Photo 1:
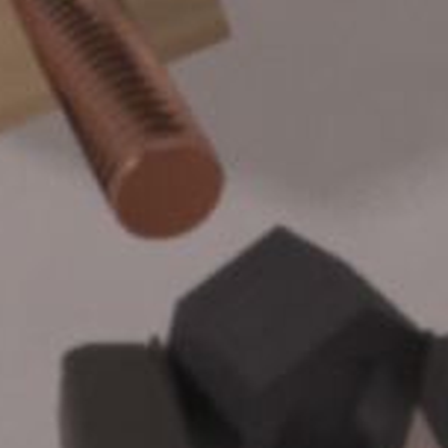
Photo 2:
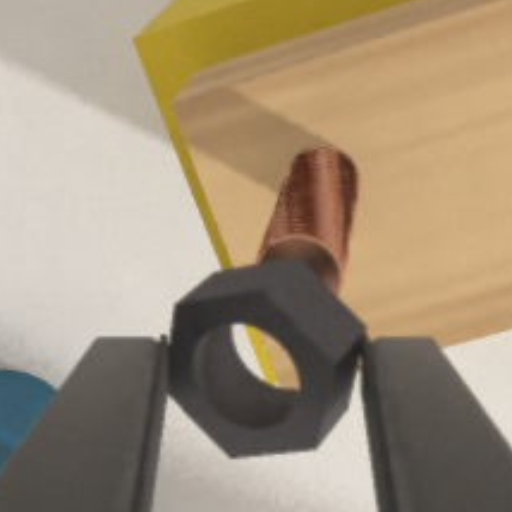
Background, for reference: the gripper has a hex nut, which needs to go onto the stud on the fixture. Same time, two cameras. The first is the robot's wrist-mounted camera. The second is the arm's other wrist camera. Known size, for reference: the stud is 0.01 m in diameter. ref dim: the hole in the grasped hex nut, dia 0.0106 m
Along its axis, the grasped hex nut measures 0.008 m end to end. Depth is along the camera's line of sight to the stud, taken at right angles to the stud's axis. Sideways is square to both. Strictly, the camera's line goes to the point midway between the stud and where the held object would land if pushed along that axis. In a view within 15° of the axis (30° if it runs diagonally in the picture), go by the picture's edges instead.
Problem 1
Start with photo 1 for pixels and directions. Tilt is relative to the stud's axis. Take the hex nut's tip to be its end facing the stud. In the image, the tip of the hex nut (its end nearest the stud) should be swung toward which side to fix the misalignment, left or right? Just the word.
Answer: right
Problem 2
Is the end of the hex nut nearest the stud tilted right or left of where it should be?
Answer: left
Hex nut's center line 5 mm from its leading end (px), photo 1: (296, 387)
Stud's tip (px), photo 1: (169, 193)
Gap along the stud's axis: 14.7 mm
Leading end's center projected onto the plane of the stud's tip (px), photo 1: (169, 192)
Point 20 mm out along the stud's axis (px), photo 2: (275, 363)
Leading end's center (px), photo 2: (282, 339)
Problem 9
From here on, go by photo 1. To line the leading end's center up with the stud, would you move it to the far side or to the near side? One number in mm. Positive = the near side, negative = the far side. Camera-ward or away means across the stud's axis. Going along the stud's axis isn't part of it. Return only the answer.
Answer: -0.1
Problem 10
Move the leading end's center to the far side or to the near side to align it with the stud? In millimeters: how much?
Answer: 0.1 mm to the far side
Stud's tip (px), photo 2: (298, 277)
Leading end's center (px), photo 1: (246, 335)
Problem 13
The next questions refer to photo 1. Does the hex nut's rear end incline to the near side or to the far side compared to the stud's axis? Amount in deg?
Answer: 8 degrees to the far side
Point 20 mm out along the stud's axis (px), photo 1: (280, 396)
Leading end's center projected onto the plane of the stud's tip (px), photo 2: (298, 278)
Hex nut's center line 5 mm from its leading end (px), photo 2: (260, 361)
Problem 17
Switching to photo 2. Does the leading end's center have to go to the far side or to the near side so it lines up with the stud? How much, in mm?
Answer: 0.1 mm to the near side
